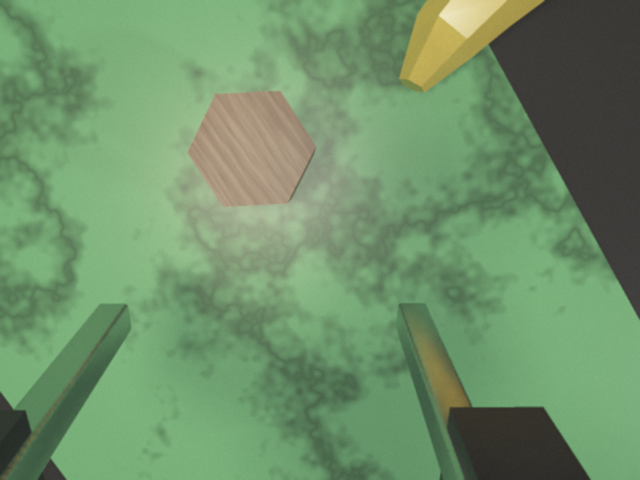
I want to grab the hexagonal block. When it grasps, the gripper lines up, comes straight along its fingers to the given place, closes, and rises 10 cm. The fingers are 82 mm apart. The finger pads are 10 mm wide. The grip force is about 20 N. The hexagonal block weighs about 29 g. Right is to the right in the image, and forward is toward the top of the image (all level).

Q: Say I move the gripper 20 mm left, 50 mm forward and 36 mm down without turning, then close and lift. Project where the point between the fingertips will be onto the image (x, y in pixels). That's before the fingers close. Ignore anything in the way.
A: [216, 158]

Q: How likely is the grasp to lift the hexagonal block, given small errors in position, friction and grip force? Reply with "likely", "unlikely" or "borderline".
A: likely

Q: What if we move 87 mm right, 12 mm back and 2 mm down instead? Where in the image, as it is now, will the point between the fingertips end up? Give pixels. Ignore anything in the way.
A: [537, 348]

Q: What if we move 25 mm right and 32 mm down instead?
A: [338, 291]

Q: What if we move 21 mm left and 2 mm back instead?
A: [196, 323]

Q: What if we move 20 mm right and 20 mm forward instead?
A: [329, 252]
